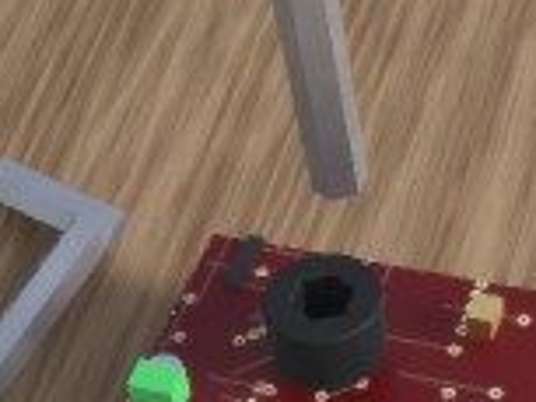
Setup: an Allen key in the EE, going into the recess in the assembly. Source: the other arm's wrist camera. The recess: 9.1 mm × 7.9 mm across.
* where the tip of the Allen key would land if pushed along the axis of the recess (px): [340, 185]
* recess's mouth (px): [322, 295]
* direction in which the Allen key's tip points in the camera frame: [0.31, 0.56, 0.77]
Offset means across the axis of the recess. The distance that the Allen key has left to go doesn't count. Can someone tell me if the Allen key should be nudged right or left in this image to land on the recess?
It should be nudged left.
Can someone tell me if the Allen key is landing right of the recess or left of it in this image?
It's landing right of it.
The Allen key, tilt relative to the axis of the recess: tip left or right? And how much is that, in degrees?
right, 3.9°
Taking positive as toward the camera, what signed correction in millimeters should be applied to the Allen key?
+21 mm
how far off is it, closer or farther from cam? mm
farther, 21 mm
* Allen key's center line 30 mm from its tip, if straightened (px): [325, 21]
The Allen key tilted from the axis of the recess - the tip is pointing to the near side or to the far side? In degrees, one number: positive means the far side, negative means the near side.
-0.6
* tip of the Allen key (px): [340, 183]
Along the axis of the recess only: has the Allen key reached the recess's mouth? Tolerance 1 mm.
yes
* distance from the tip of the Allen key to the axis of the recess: 22 mm
